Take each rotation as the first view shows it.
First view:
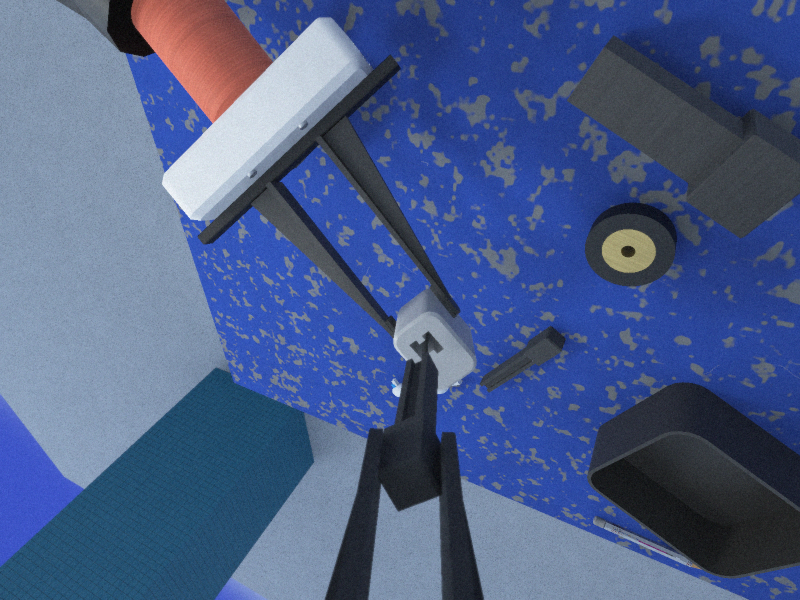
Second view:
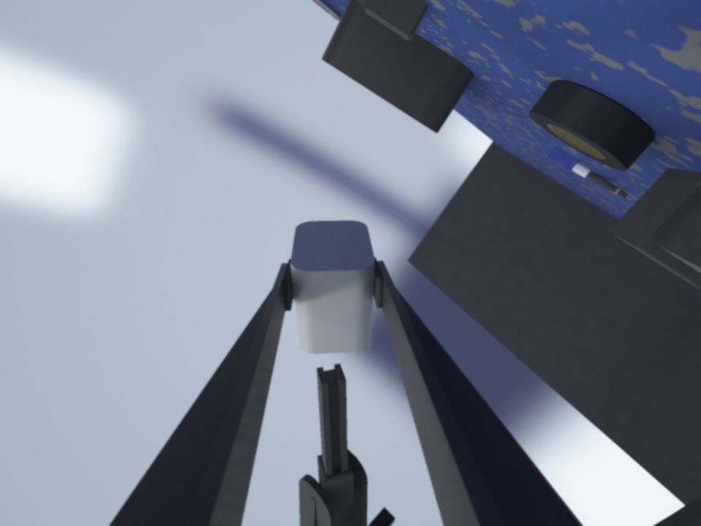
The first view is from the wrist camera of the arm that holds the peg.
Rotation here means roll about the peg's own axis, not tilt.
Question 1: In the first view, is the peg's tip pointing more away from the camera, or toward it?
away

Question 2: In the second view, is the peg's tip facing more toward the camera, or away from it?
toward

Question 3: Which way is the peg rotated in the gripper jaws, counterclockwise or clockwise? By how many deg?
counterclockwise, 29°

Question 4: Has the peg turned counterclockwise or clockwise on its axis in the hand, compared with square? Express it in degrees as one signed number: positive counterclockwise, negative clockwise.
29
